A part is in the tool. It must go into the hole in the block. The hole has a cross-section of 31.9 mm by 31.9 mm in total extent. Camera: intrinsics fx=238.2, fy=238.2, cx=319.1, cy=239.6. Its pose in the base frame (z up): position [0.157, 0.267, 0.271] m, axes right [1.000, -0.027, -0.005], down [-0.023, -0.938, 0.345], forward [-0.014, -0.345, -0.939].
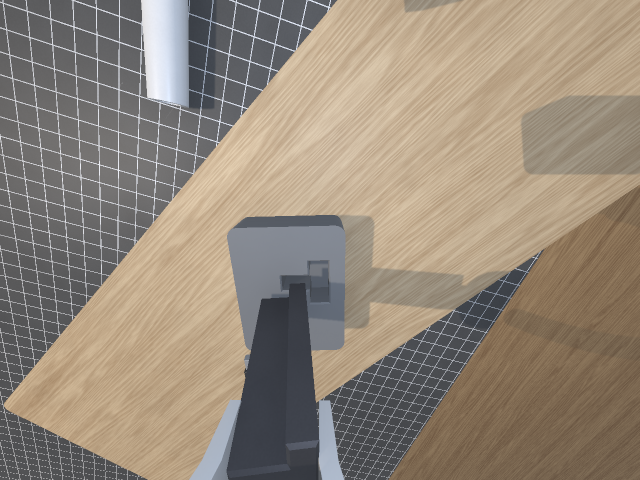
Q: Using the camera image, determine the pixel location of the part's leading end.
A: (284, 301)
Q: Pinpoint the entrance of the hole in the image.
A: (305, 283)
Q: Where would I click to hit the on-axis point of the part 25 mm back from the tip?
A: (282, 327)
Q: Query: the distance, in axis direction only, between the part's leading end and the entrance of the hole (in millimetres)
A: 3.4
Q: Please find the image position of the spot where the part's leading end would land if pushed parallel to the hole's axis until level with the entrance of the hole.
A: (284, 298)
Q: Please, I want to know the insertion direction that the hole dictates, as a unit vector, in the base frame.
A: [0.00, 0.00, -1.00]
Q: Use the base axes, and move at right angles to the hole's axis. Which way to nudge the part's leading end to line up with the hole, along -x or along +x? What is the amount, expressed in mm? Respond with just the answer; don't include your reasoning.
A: 14.8 mm +x
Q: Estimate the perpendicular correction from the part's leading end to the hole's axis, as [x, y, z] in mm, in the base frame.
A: [14.8, 11.8, 0.0]
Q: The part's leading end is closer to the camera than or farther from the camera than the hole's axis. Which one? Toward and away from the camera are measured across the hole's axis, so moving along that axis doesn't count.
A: farther
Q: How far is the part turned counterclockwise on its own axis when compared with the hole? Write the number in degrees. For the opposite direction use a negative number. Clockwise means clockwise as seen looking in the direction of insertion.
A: -2
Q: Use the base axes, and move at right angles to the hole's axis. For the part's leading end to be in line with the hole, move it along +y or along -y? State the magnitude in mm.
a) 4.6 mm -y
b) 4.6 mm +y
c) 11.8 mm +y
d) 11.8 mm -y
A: c
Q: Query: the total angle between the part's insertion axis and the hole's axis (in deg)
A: 6
